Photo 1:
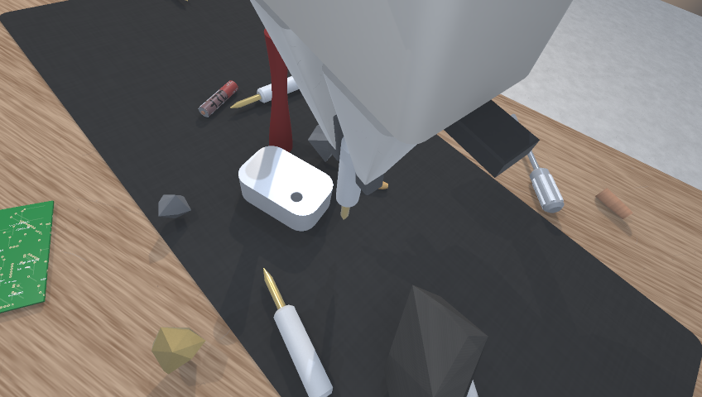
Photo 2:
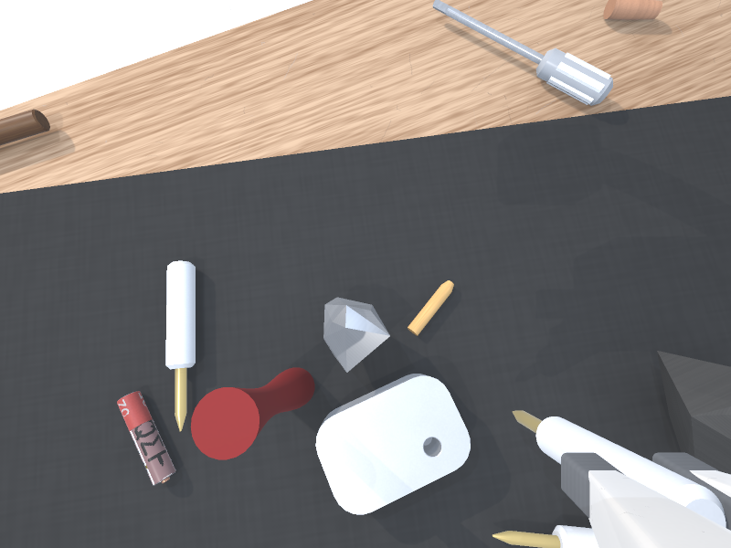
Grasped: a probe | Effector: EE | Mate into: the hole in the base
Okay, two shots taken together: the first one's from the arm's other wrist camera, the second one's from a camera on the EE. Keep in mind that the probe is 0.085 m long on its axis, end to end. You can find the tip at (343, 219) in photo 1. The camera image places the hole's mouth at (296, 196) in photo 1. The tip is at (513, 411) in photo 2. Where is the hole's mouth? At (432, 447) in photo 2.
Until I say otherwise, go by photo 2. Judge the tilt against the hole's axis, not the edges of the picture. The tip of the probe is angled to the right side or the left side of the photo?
It is angled to the left side.

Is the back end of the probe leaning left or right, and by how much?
Right, 2°

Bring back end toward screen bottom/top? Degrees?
Toward screen top, 7°

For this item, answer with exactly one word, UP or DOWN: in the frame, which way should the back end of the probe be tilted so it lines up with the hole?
UP

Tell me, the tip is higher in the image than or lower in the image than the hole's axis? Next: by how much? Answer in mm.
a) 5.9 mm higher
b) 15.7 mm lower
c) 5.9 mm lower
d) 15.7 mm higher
d

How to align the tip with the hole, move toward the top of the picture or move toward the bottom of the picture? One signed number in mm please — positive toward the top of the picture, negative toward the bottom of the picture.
-15.7

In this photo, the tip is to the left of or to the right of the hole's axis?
Right

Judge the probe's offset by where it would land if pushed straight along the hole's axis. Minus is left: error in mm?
34.5 mm

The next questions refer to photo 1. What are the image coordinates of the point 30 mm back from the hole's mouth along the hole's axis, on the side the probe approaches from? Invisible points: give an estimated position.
(297, 170)

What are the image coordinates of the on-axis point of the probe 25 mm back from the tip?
(346, 202)

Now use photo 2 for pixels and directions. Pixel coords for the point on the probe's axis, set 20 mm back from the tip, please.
(537, 425)

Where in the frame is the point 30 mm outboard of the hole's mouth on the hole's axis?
(449, 467)

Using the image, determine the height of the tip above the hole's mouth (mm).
6.2

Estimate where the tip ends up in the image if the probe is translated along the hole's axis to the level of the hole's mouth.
(507, 409)

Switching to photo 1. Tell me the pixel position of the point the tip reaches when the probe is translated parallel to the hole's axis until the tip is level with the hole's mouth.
(342, 223)

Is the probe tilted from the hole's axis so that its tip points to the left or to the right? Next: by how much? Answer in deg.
4° right

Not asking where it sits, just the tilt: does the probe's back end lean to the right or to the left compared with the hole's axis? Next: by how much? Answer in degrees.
4° left
